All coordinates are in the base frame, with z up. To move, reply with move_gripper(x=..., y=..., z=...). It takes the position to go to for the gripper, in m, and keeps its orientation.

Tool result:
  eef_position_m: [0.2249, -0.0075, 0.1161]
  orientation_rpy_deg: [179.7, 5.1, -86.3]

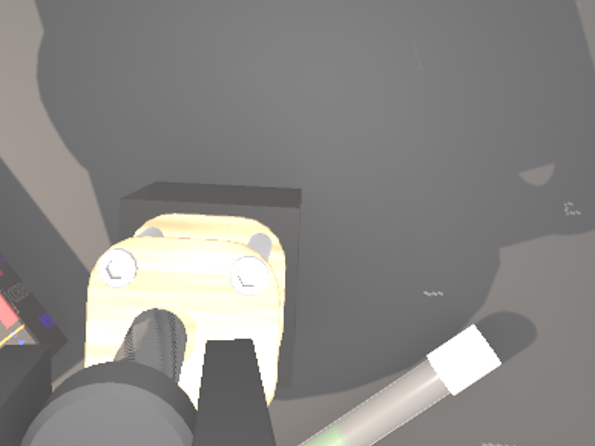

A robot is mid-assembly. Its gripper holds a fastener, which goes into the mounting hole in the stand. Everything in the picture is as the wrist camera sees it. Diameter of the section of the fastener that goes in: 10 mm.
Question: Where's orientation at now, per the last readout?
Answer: [179.7, 5.1, -86.3]
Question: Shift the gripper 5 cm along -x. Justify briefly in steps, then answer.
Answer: Now at [0.2249, -0.0075, 0.1161]
Move by [-0.0500, 0.0000, 0.0000]
x: 0.2249 - 0.0500 = 0.1749
y: -0.0075 + 0.0000 = -0.0075
z: 0.1161 + 0.0000 = 0.1161
=> move_gripper(x=0.1749, y=-0.0075, z=0.1161)
